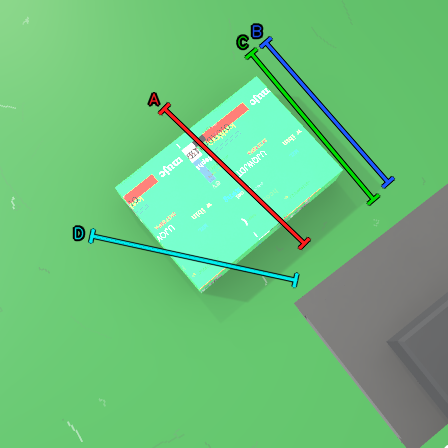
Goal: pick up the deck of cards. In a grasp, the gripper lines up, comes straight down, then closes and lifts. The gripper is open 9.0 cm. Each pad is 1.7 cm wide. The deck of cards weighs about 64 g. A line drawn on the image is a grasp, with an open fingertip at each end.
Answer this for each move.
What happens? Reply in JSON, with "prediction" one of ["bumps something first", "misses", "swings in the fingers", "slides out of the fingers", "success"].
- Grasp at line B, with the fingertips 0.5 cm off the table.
{"prediction": "misses"}
